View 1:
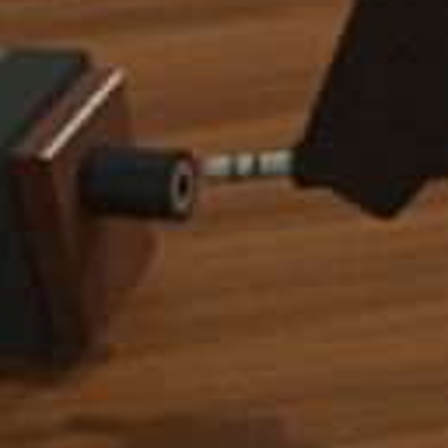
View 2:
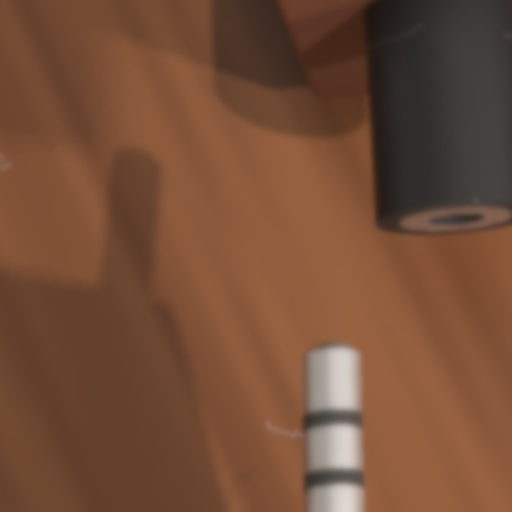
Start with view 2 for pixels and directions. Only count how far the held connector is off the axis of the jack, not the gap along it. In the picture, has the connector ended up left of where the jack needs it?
Yes
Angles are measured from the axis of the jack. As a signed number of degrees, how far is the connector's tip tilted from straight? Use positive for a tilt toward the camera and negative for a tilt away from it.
-9°
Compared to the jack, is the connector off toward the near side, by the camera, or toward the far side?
Toward the near side, 7.5 mm.
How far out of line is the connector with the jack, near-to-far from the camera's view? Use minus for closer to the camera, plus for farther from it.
-7.5 mm
